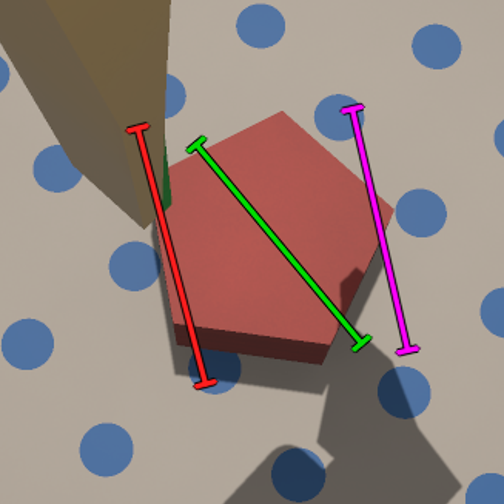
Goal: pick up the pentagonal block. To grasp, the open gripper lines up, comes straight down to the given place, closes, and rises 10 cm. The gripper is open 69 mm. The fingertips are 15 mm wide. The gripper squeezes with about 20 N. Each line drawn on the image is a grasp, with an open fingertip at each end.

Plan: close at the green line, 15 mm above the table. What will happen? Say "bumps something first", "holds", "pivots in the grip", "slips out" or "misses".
holds
